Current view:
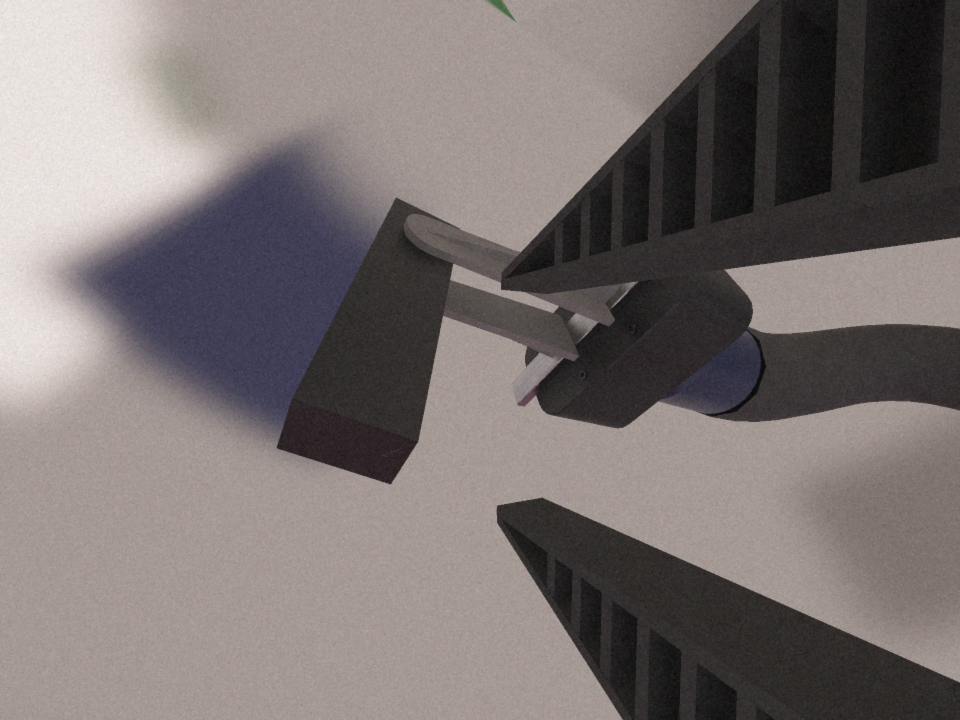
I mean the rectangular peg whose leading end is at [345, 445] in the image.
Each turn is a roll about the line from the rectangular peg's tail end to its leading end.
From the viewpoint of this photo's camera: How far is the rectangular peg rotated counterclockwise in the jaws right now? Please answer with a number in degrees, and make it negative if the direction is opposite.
5
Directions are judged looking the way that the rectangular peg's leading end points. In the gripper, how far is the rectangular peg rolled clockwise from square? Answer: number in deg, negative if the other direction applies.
5
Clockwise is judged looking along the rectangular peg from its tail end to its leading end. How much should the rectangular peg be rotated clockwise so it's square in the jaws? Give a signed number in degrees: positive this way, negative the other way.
-5
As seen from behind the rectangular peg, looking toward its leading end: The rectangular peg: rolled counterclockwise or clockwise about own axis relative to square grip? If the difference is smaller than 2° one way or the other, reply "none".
Clockwise
